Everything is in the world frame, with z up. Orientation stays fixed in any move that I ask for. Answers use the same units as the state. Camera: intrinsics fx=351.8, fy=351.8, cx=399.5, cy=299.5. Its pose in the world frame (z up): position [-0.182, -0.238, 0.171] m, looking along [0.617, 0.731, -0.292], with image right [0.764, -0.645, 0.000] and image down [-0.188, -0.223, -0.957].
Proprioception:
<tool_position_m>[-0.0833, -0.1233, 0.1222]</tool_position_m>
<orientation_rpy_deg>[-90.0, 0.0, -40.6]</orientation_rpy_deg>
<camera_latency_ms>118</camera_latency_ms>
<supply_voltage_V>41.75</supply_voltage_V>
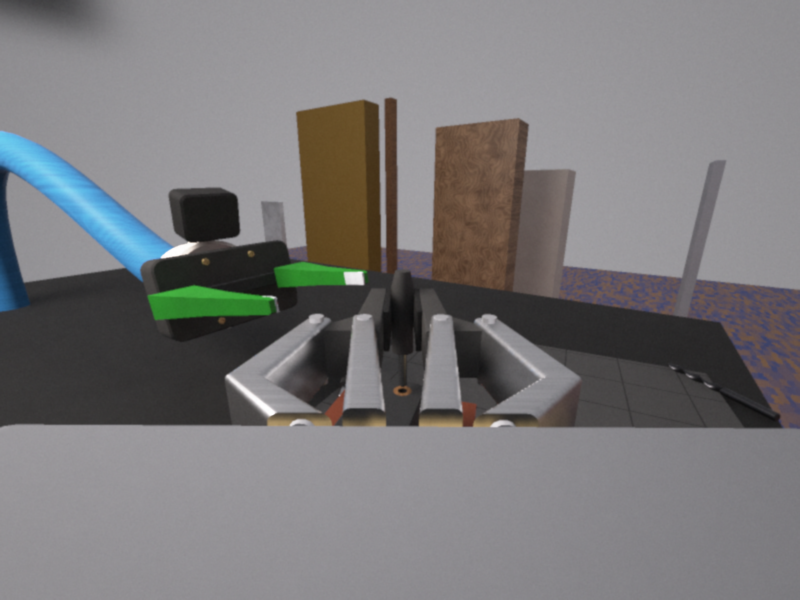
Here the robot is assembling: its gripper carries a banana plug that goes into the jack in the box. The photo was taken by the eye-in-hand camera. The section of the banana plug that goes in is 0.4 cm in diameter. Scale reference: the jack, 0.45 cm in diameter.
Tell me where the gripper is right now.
[-0.0833, -0.1233, 0.1222]

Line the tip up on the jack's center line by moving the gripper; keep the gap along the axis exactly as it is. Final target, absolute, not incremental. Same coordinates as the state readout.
[-0.0834, -0.1234, 0.1222]
